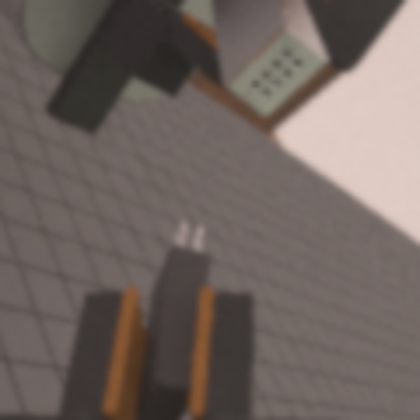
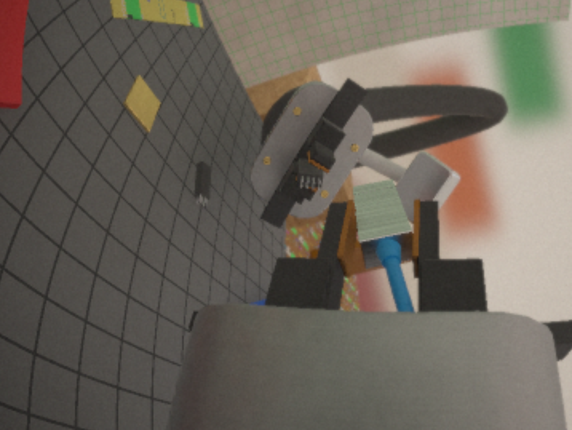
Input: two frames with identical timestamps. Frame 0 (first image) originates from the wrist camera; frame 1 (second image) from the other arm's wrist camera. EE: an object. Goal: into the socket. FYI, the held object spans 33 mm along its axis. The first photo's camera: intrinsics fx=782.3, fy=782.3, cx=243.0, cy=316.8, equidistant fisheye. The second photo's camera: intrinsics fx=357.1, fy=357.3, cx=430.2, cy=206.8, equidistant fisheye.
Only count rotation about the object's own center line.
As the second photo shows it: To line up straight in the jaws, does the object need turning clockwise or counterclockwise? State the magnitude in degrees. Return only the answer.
clockwise, 22.8°
